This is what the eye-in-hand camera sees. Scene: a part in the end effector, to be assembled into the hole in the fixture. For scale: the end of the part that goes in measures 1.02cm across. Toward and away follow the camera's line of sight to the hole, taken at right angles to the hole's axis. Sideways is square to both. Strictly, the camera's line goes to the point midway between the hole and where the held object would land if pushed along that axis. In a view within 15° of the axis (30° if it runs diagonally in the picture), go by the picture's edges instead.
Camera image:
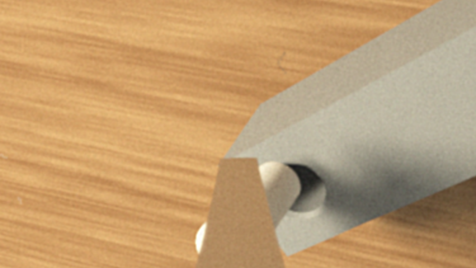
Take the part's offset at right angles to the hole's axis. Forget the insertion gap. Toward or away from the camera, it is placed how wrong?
Too much toward the camera

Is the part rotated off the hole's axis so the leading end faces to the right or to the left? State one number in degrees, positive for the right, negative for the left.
3.9
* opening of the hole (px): (296, 191)
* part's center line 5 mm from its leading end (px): (269, 194)
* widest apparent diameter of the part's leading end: 48 px
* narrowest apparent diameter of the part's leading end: 37 px
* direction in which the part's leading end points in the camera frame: [0.39, -0.52, 0.76]
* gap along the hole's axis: 6.1 mm
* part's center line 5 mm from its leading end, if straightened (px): (270, 195)
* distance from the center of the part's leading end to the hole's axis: 6.0 mm
